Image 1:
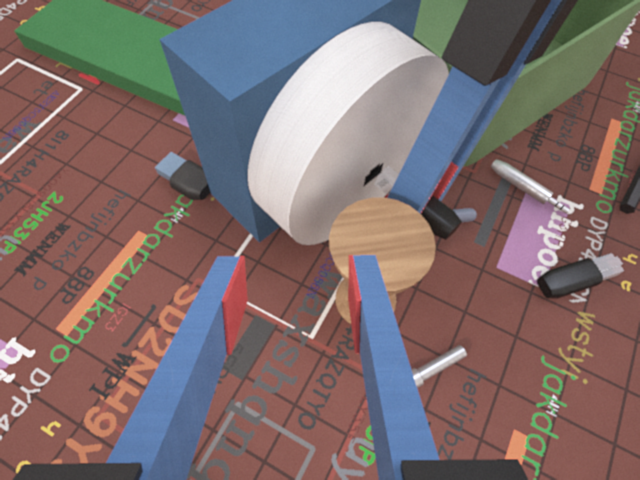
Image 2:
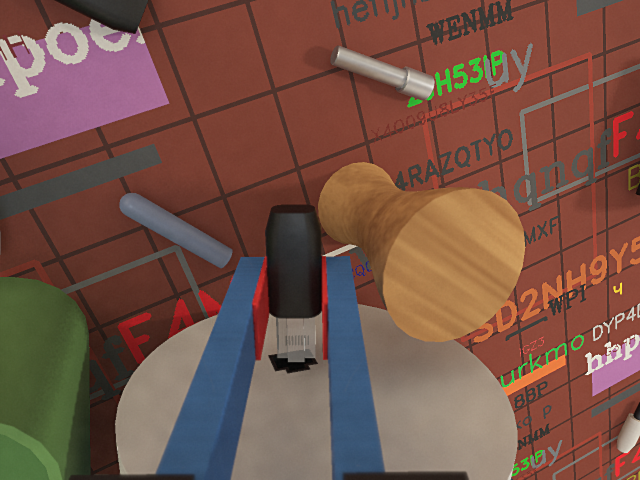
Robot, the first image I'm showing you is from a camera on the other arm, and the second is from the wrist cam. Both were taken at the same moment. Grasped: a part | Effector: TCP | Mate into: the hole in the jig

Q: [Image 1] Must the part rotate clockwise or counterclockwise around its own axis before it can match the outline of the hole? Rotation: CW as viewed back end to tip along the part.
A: counterclockwise

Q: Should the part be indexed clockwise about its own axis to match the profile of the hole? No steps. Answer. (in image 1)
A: no

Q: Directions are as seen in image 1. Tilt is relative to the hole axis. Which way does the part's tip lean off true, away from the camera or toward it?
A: Toward

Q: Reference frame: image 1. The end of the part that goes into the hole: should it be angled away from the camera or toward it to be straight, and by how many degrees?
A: Away from the camera, 2°

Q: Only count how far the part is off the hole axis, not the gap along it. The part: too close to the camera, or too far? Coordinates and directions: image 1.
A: Too close

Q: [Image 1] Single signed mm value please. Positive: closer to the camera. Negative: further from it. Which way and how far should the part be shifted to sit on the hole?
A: -4

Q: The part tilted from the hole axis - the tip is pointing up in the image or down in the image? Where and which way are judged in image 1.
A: down

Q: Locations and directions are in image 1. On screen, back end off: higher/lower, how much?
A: Higher, 2°
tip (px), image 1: (382, 175)
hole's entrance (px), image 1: (373, 174)
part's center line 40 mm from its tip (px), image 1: (442, 222)
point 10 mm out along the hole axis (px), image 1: (387, 185)
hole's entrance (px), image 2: (292, 359)
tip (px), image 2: (296, 352)
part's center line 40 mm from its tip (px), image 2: (293, 231)
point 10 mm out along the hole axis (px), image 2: (293, 332)
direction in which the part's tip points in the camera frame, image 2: [0.01, 0.94, 0.34]
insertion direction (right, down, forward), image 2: [-0.04, 0.94, 0.34]
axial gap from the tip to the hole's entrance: 6 mm
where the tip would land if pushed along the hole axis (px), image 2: (296, 367)
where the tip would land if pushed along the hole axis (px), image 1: (374, 169)
